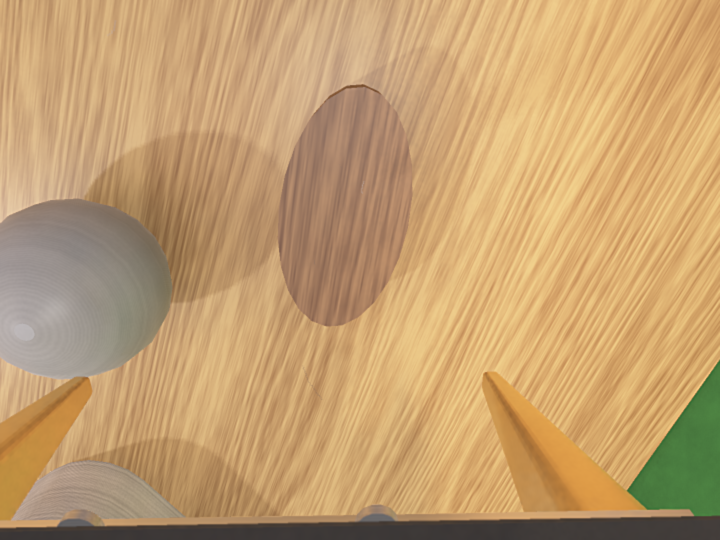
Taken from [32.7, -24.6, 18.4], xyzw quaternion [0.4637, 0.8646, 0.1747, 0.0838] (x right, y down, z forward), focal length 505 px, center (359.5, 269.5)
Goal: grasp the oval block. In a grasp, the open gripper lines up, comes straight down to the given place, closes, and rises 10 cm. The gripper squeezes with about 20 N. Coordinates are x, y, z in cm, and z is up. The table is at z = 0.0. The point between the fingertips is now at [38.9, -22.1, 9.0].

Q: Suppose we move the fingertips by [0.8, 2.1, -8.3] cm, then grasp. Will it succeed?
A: No.

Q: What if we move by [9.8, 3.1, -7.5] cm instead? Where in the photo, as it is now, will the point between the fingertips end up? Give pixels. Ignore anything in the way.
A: [253, 473]

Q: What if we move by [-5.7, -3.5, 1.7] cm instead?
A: [266, 50]

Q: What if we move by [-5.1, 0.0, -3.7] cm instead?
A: [406, 157]

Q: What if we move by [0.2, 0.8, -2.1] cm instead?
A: [318, 355]
